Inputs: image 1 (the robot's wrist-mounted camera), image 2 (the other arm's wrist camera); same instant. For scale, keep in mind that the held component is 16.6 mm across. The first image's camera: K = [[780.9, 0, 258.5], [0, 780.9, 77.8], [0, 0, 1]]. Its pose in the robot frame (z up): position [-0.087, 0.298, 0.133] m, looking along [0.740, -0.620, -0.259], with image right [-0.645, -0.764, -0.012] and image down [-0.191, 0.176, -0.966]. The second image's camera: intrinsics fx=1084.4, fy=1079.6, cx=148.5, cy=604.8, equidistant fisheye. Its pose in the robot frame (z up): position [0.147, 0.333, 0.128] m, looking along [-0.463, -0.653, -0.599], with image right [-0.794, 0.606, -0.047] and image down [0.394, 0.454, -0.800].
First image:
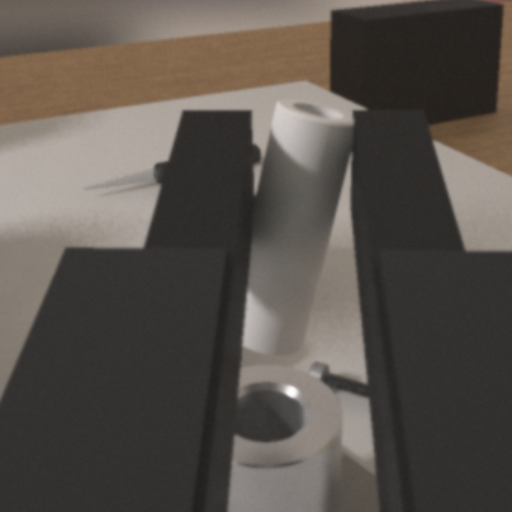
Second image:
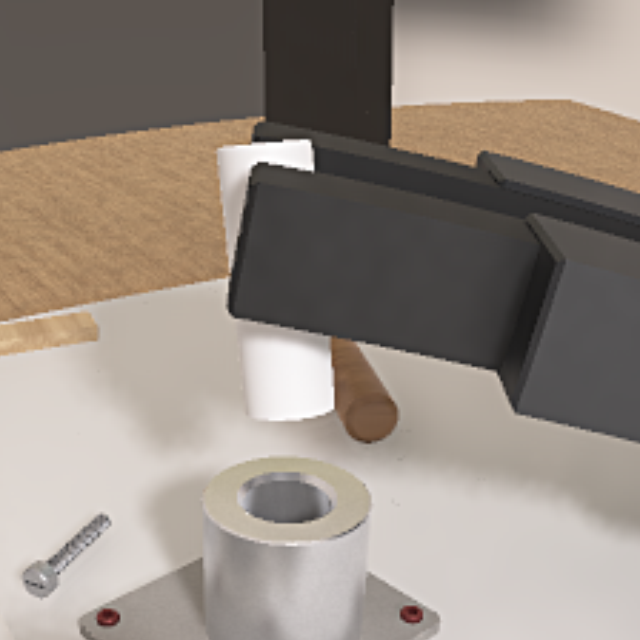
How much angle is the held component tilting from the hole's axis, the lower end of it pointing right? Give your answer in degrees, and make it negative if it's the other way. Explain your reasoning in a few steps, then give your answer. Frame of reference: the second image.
Lower end at [289, 408]
30 mm back along its center line: [274, 246]
If it were straight, that would be at [291, 253]
The difference has a component of 17.7 px left
At about 5.79 px/mm, that's 17.7 / 5.79 = 3.1 mm
Its tail end leans asin(3.1 / 30) = 6° that way, so its lower end points right
Answer: 6

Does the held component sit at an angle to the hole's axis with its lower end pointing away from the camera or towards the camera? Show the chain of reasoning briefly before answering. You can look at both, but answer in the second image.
If it were straight, the held component would be seen about 64° from end-on
It's seen about 76° from end-on
Its tail end leans 76 - 64 = 12° away from the camera, so its lower end points towards the camera
Answer: Towards
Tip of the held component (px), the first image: [265, 333]
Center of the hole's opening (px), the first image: [266, 410]
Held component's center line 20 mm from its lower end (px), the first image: [286, 244]
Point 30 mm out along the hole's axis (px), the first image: [264, 285]
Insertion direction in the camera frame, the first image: [0.01, 0.97, 0.26]
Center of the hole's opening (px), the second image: [287, 496]
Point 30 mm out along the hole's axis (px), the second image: [290, 353]
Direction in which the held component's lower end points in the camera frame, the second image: [0.12, 0.91, 0.40]
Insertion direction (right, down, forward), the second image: [0.05, 0.80, 0.60]
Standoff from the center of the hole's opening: 18.9 mm
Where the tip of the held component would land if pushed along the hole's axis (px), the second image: [287, 496]
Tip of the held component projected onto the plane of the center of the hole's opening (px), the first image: [266, 410]

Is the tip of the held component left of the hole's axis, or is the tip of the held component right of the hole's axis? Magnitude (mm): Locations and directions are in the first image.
0.0 mm
